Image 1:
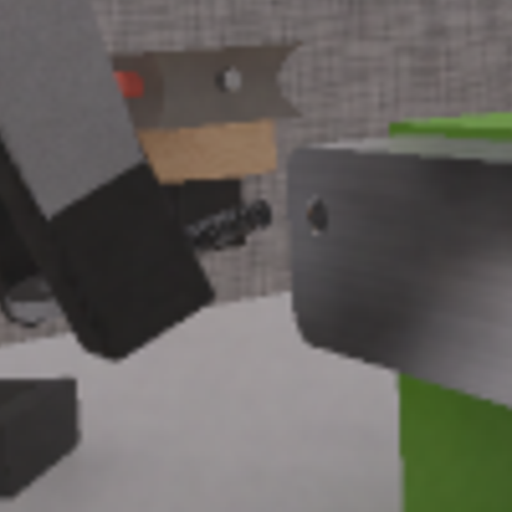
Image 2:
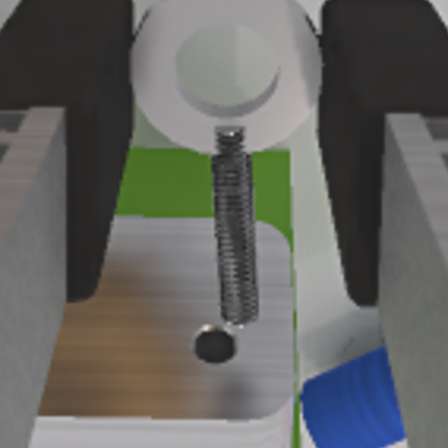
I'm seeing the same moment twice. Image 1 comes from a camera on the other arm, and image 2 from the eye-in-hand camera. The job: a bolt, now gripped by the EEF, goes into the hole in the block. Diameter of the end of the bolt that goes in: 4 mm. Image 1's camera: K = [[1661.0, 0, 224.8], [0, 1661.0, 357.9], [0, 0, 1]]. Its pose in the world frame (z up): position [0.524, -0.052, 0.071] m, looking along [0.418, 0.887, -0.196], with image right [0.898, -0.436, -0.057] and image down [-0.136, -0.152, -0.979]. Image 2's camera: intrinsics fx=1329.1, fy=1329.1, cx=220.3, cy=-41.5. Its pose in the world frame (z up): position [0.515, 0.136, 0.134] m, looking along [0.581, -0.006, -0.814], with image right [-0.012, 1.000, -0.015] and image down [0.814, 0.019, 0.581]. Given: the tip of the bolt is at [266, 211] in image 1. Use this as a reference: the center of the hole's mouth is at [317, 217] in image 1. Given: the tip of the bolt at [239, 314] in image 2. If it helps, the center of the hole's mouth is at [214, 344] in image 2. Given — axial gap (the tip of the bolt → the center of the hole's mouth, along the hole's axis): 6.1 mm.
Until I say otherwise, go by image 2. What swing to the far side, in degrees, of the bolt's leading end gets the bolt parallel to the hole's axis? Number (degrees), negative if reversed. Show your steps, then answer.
If it were straight, the bolt would be seen about 40° from end-on
It's seen about 53° from end-on
Its tail end leans 53 - 40 = 13° to the far side, so its leading end points to the near side
=> 13
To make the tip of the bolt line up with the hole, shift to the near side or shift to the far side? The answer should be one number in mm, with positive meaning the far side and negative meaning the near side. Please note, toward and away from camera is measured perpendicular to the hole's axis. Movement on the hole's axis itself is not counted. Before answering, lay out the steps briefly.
Image 2: leading end at [239, 314], hole at [214, 344]
Image 1: leading end at [266, 211], hole at [317, 217]
Let g be the gap along the axis, d the offset away from image 2's camera, and s the offset to the right in image 2
s ≈ 2.5 mm
In image 2 it looks 2.8 mm out along the axis: 0.62 g + 0.78 d - 0.01 s = 2.8
In image 1 it looks 6.4 mm out along the axis: 0.88 g + 0.07 d + 0.47 s = 6.4
Solving: g = 6.0 mm, d = -1.2 mm
=> 1.2
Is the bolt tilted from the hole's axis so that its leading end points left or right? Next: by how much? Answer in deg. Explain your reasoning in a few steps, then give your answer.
Leading end at [239, 314]
30 mm back along its center line: [225, 42]
If it were straight, that would be at [247, 85]
The difference has a component of 22.6 px left
At about 11.32 px/mm, that's 22.6 / 11.32 = 2.0 mm
Its tail end leans asin(2.0 / 30) = 4° that way, so its leading end points right
=> Right, 4 degrees
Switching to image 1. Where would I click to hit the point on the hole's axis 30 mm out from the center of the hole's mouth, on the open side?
[100, 242]
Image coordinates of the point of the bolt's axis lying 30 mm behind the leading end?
[61, 292]
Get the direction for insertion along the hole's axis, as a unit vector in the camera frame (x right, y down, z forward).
[0.90, -0.14, 0.42]
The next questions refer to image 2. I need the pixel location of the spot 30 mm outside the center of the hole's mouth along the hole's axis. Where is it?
[217, 127]
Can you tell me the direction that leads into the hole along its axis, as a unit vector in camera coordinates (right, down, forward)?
[-0.01, 0.81, 0.58]
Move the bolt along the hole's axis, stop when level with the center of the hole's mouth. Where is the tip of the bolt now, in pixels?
[238, 354]
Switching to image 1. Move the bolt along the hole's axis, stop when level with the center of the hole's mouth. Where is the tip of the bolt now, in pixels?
[307, 206]
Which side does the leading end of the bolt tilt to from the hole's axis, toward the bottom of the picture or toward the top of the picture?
Up
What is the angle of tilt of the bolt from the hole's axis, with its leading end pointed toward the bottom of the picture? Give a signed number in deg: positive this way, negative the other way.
-14
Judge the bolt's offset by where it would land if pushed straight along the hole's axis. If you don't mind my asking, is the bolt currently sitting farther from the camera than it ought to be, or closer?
farther
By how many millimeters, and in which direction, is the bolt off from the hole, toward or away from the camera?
2.3 mm away from the camera
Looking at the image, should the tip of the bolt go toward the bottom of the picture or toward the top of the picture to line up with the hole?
Down
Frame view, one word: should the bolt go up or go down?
down
